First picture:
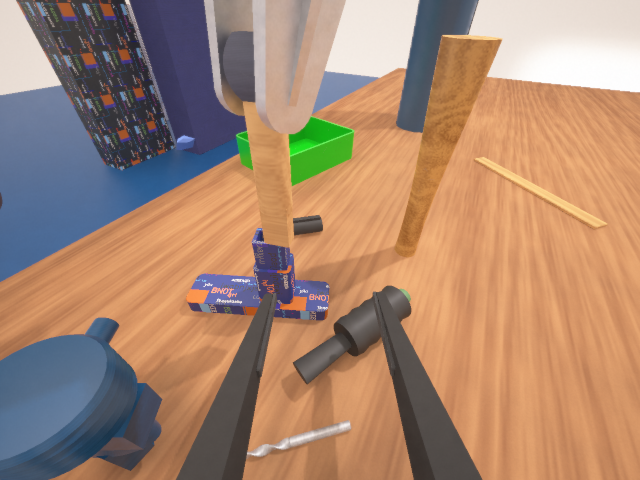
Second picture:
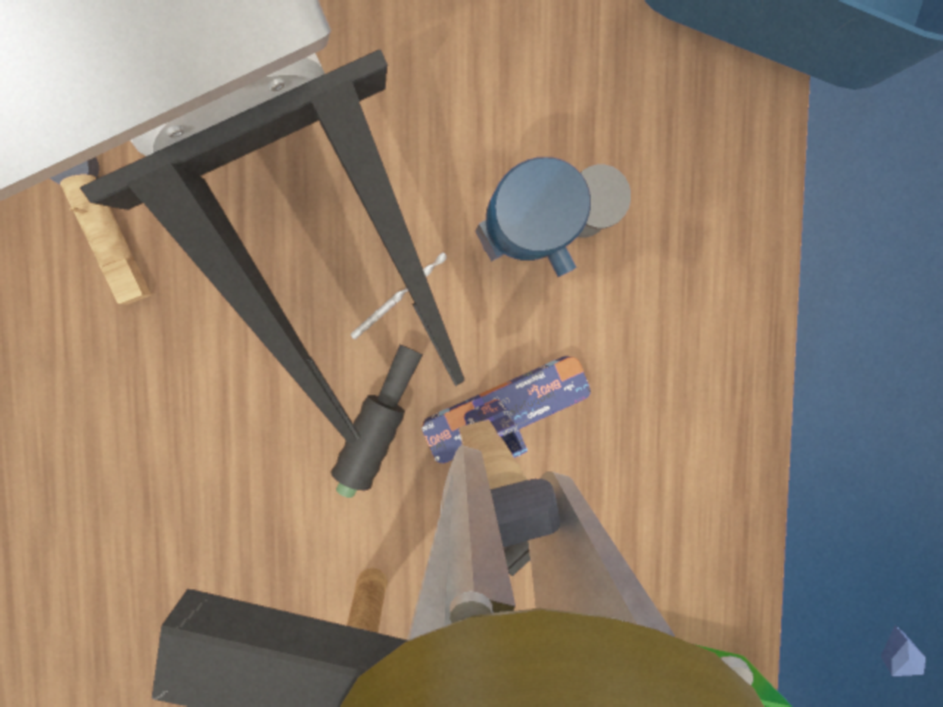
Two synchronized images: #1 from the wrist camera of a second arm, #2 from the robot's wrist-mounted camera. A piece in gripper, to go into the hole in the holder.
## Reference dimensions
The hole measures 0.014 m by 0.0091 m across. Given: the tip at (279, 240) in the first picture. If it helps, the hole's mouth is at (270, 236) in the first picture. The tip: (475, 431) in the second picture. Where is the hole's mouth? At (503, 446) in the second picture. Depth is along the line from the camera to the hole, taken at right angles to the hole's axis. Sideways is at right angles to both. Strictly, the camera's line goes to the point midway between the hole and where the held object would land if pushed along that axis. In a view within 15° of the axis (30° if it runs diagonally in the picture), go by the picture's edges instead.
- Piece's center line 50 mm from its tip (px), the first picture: (268, 136)
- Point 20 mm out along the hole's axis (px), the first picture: (266, 205)
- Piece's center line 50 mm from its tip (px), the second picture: (496, 478)
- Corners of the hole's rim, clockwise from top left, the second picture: (484, 444), (514, 430), (522, 449), (492, 463)
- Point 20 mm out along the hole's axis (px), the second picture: (513, 462)
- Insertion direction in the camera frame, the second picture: [-0.09, -0.07, 0.99]
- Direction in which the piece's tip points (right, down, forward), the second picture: [-0.09, -0.07, 0.99]
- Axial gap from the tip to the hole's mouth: 0.9 cm
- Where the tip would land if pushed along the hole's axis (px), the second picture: (473, 426)
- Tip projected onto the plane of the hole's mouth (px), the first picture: (280, 254)
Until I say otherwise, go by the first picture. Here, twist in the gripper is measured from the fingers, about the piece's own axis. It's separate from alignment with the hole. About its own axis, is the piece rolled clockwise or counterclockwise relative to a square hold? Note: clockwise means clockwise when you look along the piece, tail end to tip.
Counterclockwise
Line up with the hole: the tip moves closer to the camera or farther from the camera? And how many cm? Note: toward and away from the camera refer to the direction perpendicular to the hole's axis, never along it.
Farther, 1.5 cm
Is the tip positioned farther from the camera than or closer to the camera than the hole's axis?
Closer
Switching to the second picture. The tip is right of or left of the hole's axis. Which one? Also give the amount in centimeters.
Left, 0.7 cm
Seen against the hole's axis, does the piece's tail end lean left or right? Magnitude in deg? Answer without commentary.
0°
